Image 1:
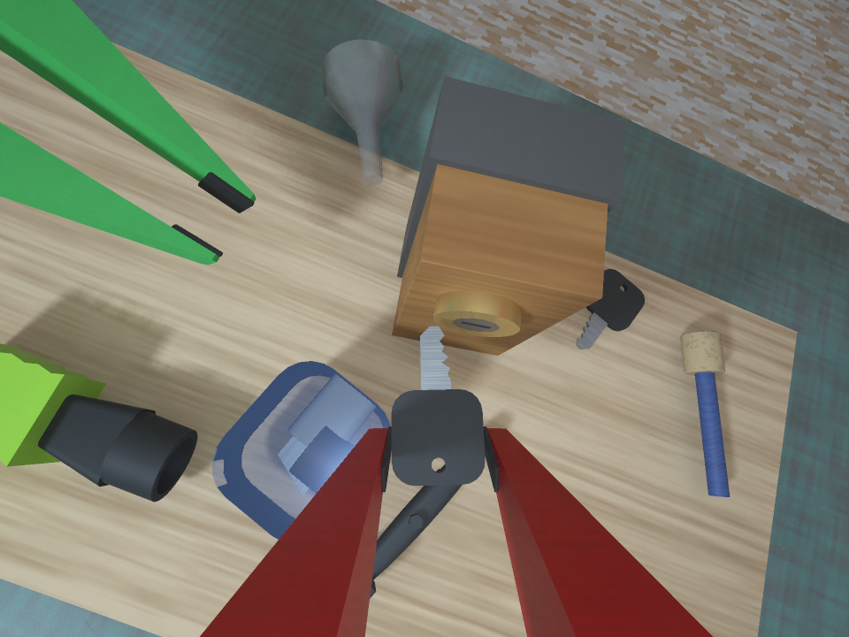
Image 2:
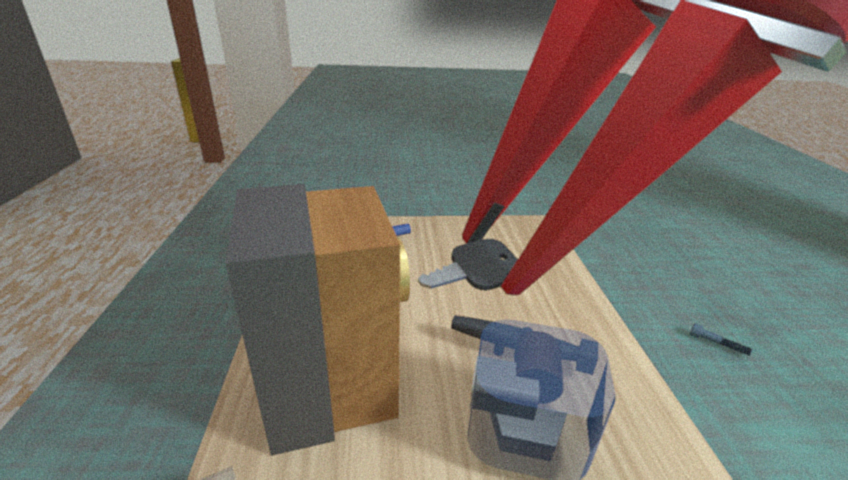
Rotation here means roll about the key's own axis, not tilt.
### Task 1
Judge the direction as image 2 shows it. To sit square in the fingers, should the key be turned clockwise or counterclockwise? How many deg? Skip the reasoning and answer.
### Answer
0 deg
